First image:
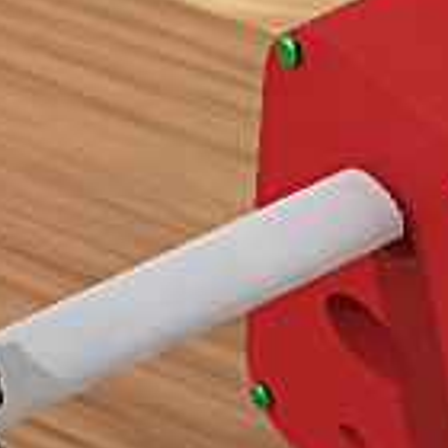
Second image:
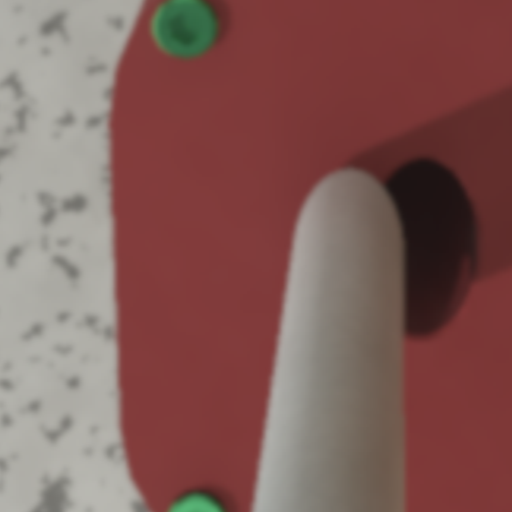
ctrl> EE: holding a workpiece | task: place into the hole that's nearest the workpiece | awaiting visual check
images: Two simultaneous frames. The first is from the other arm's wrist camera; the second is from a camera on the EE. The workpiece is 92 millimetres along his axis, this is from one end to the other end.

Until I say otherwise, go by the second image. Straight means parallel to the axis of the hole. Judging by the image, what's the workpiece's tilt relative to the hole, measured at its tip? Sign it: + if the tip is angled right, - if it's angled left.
2°

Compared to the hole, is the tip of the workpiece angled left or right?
Right.

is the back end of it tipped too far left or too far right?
left

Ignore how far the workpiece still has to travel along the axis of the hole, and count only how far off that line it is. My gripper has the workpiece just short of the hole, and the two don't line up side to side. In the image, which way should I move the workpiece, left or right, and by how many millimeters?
Right, 5.1 mm

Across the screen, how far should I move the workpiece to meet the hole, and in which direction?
5.1 mm to the right

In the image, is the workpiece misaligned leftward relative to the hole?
Yes
